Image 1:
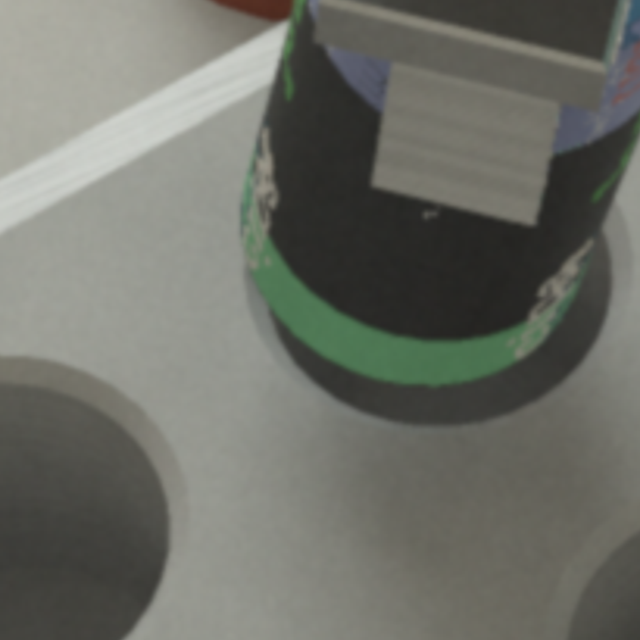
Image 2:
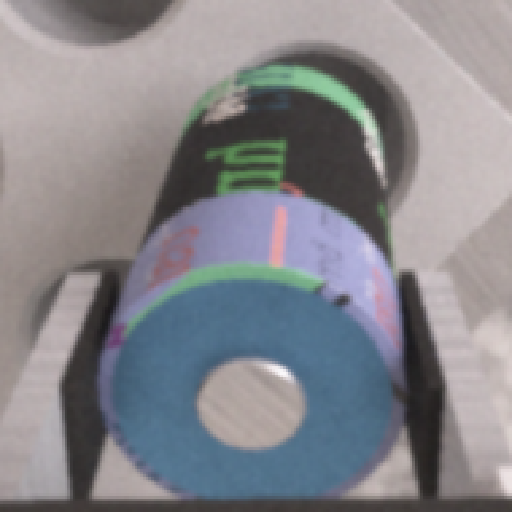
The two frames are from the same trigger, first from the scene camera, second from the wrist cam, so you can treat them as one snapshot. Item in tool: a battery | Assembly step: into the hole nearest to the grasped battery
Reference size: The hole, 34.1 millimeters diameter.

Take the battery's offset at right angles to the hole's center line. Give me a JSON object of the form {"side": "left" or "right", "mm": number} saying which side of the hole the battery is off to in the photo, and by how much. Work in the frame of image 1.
{"side": "left", "mm": 2.4}
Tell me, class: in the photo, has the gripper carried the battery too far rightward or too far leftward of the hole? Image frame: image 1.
It has carried it too far leftward.
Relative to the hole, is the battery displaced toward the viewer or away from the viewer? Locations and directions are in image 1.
Toward the viewer
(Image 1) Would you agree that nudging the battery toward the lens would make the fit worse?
Yes
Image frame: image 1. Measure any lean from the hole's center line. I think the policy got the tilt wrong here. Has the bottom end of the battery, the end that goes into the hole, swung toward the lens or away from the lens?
away
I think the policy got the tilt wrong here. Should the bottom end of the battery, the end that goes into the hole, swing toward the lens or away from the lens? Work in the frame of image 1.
toward
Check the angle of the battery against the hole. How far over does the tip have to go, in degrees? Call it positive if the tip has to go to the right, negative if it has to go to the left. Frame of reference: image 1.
+10°
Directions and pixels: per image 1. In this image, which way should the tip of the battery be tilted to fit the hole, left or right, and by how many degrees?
Right, 10 degrees
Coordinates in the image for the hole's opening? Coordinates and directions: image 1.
(438, 265)
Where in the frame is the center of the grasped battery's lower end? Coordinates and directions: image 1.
(411, 231)
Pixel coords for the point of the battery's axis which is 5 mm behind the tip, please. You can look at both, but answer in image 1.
(420, 206)
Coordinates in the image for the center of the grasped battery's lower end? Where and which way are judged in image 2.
(280, 161)
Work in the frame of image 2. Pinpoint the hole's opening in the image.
(309, 150)
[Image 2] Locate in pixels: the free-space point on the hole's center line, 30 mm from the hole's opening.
(313, 195)
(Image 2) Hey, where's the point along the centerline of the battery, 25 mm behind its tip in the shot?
(271, 236)
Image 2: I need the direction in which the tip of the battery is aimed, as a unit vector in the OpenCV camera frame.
[0.03, -0.44, 0.90]
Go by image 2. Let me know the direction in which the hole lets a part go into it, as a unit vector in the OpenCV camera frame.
[0.00, -0.25, 0.97]
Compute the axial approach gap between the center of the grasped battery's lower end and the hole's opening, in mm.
13.3
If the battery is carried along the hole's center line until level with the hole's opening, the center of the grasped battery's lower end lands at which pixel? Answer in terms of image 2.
(281, 144)
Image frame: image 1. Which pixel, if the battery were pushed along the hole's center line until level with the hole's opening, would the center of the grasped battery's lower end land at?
(414, 305)
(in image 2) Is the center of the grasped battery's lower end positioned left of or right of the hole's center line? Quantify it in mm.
5.0 mm left
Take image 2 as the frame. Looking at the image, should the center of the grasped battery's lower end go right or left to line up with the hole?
right
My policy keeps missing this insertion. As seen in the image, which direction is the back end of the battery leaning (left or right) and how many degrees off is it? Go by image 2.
Left, 2 degrees
